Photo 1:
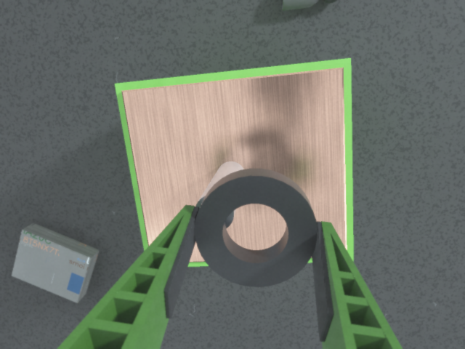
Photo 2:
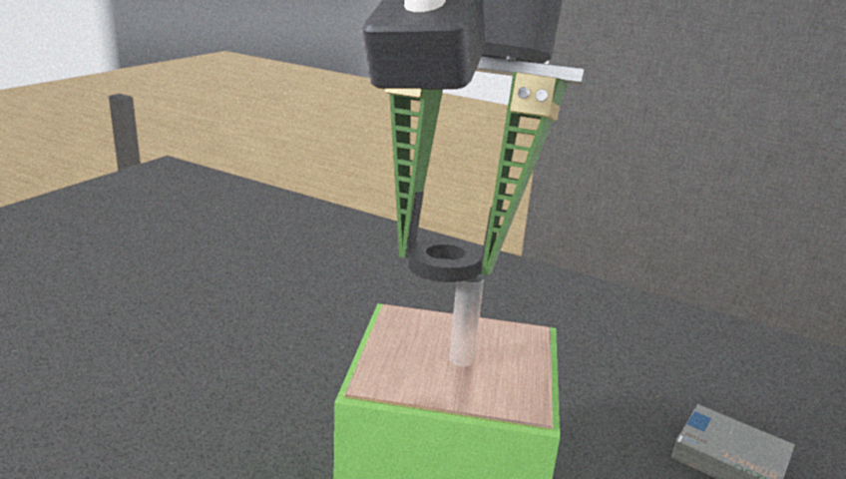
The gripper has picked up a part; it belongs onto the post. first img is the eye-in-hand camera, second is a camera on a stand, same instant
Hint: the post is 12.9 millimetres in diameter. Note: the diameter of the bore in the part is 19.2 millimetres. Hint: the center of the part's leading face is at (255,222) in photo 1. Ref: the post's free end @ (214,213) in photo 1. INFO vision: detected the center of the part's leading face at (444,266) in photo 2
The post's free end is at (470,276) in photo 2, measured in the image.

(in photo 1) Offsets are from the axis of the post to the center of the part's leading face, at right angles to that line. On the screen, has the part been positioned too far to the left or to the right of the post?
It has been positioned too far to the right.

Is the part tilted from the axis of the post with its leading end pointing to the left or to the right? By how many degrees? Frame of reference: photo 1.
left, 2°

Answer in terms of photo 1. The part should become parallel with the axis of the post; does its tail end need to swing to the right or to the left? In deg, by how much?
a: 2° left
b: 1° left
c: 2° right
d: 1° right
a

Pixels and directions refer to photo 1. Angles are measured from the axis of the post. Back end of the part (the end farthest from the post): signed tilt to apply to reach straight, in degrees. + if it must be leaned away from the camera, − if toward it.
-2°
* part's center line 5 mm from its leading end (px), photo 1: (255,230)
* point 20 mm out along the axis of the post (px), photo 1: (202,240)
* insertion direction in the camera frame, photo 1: [0.11, -0.25, 0.96]
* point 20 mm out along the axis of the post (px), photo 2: (474,238)
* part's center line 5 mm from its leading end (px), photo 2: (445,257)
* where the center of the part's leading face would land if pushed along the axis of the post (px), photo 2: (444,269)
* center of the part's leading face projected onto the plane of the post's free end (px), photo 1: (255,221)

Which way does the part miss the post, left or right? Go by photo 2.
left

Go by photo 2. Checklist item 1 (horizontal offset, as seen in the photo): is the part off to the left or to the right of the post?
Left
